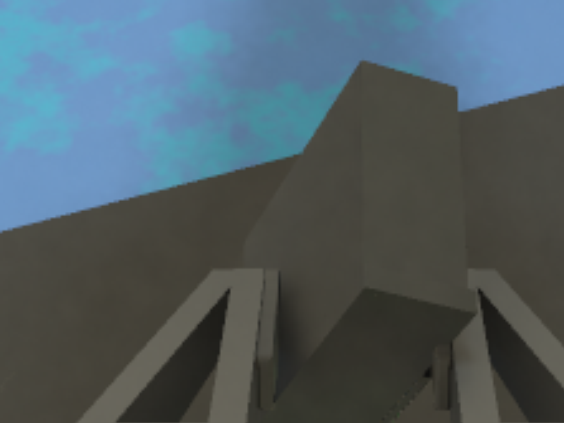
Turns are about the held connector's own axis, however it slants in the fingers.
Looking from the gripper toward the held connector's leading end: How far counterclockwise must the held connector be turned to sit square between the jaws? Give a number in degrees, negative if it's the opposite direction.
23

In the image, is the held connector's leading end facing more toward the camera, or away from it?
away

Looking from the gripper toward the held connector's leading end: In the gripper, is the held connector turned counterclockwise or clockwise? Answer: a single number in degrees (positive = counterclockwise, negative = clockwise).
-23

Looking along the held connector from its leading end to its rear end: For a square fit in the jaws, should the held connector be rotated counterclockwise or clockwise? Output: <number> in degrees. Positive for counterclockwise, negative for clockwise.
-23
